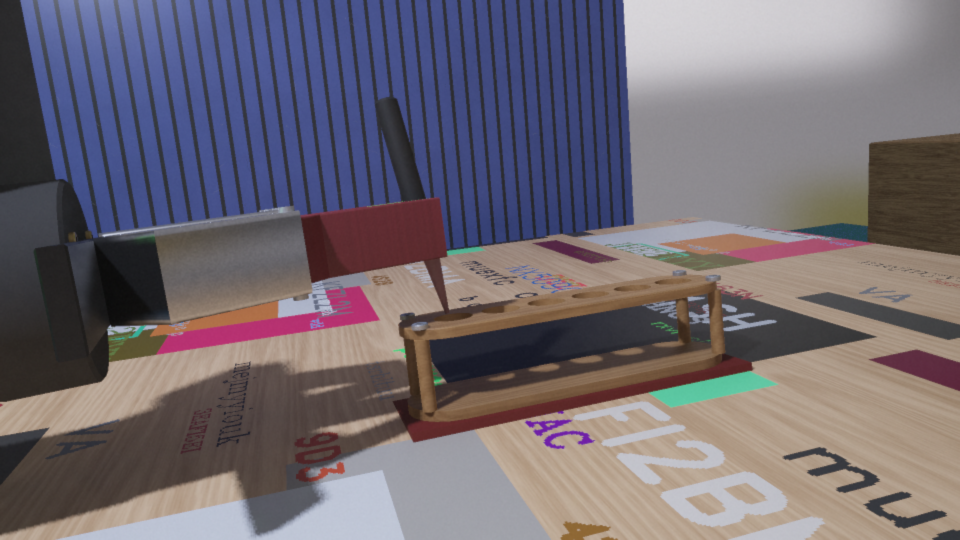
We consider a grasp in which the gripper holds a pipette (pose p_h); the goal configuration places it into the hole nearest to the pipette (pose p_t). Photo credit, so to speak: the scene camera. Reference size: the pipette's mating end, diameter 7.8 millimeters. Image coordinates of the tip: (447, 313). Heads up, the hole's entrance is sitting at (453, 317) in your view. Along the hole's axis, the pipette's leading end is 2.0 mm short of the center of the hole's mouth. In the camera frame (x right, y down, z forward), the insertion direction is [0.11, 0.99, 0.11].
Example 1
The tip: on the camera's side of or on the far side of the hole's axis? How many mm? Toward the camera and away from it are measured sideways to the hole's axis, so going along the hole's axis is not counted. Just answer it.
camera's side, 2.3 mm
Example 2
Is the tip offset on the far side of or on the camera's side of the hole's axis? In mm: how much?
camera's side, 2.3 mm
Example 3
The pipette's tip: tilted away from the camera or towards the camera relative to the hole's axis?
towards
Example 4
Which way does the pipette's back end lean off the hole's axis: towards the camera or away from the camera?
away
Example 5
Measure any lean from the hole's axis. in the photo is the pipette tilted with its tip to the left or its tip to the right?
right
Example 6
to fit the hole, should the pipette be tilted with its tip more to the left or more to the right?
left
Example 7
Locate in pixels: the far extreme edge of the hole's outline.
(452, 313)
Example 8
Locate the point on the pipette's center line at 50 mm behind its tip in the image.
(407, 176)
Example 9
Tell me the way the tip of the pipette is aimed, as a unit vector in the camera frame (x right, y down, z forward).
[0.28, 0.96, 0.06]
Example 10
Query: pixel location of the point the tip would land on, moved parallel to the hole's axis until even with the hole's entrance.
(448, 318)
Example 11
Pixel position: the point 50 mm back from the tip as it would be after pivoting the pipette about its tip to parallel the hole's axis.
(431, 171)
